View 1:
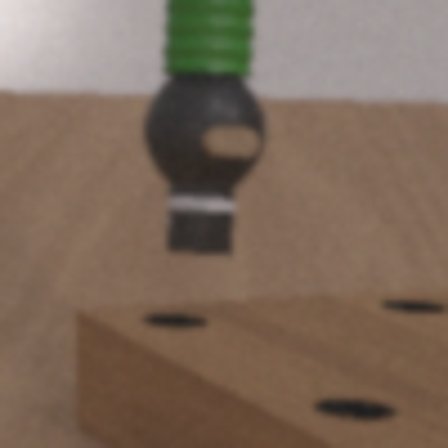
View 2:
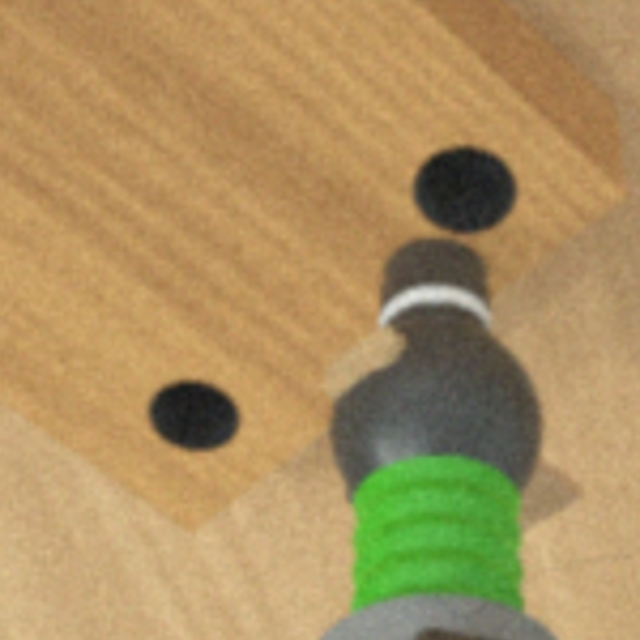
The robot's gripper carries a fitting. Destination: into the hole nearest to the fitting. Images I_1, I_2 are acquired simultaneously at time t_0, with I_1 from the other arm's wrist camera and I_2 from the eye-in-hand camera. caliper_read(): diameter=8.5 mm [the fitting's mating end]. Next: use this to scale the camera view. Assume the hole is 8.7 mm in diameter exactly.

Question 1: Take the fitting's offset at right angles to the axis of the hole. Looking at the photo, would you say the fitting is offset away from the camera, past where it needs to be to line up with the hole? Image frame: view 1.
Yes
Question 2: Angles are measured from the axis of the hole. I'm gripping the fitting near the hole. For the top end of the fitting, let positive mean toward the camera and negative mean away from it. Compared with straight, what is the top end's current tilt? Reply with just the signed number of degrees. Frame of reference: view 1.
-11
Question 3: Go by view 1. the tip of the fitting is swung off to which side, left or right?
left
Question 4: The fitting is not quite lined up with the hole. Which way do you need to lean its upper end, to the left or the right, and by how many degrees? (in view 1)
To the left, 2°
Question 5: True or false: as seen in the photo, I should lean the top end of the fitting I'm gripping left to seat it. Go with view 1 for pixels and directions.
True
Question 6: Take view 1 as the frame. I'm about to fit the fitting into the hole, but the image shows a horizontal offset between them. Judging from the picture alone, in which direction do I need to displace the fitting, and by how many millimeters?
Left, 2.9 mm.
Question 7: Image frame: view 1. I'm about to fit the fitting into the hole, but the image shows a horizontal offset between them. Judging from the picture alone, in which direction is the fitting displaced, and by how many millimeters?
Right, 2.9 mm.
